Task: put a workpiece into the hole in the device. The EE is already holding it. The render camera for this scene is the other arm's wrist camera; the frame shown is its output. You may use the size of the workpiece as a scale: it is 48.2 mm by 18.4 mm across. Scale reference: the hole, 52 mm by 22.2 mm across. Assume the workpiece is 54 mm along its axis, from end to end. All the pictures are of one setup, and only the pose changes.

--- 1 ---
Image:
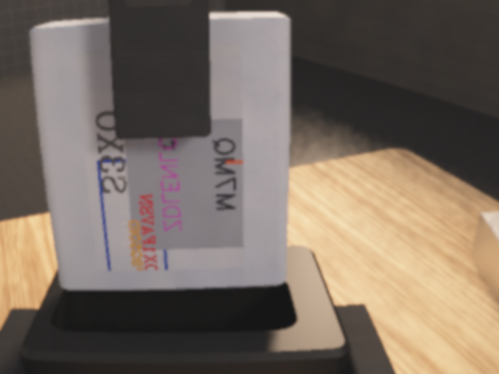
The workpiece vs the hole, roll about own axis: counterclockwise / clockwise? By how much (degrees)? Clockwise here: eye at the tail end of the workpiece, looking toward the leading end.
counterclockwise, 0.1 degrees

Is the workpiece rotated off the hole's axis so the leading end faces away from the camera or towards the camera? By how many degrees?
towards, 0.1 degrees
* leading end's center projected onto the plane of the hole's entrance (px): (174, 291)

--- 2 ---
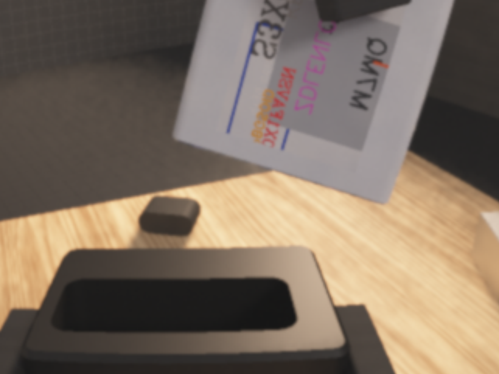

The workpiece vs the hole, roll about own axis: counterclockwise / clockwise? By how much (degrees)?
clockwise, 13.7 degrees

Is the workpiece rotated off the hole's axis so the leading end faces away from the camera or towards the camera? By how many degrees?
towards, 1.2 degrees
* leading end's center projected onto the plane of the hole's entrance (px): (278, 271)

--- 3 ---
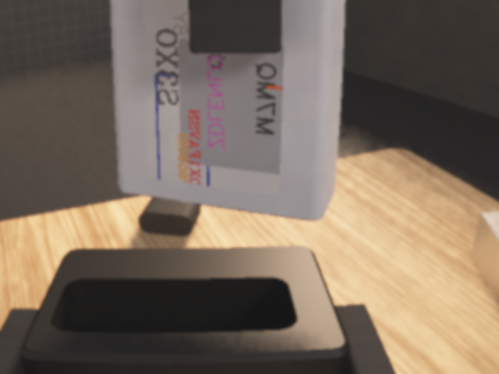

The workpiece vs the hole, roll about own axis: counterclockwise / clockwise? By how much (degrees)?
clockwise, 22.4 degrees

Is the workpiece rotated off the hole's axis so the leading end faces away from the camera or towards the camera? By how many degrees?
away, 1.0 degrees
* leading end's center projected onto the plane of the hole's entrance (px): (226, 265)

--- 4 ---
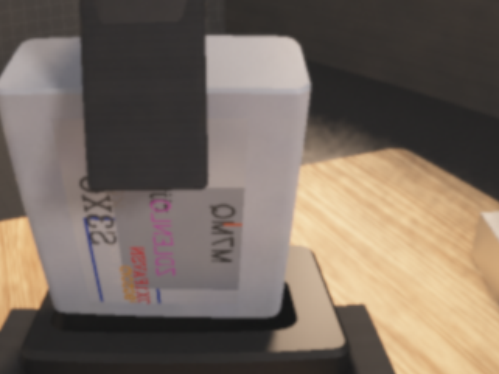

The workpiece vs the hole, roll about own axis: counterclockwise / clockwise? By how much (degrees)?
clockwise, 1.5 degrees

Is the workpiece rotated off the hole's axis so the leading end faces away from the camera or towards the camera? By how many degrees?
away, 20.2 degrees
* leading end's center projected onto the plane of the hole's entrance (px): (167, 298)

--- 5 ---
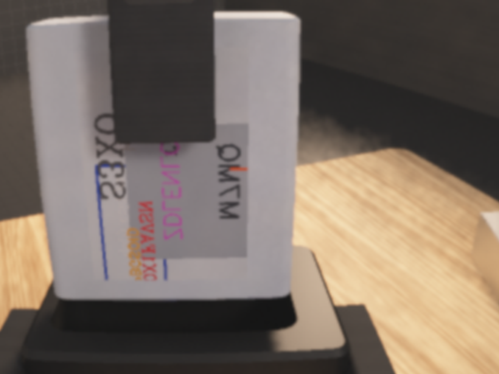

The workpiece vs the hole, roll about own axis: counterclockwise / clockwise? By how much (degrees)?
0.0 degrees

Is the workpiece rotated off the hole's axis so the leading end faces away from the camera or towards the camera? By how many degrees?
0.0 degrees
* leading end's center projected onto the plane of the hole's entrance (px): (174, 303)

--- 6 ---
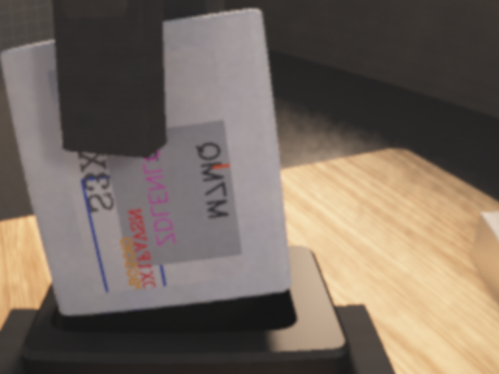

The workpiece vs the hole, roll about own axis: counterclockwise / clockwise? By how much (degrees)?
clockwise, 0.4 degrees

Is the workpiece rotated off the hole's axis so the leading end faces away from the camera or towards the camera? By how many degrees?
towards, 3.1 degrees
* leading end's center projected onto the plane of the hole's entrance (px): (176, 304)

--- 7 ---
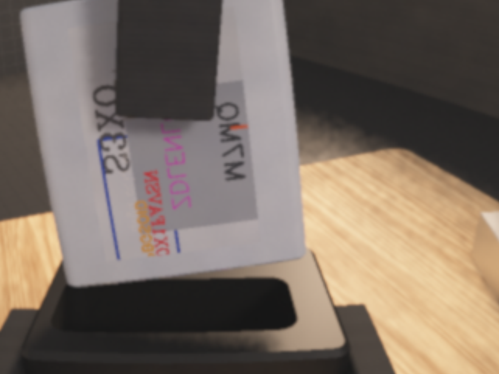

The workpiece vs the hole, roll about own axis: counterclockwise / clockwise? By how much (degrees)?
counterclockwise, 2.2 degrees

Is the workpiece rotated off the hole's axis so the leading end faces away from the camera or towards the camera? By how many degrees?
towards, 6.0 degrees
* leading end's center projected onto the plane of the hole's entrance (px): (187, 303)

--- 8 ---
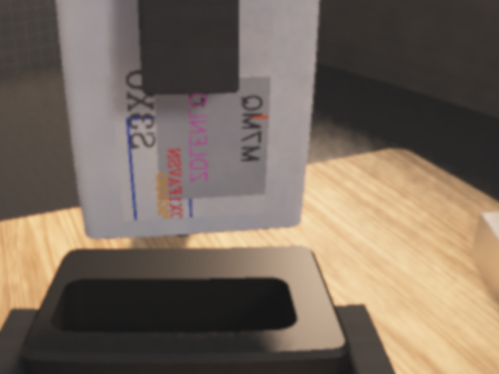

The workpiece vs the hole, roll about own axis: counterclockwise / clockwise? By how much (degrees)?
counterclockwise, 4.9 degrees

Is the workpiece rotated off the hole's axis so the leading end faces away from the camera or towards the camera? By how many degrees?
away, 11.3 degrees
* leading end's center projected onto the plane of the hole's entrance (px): (193, 270)
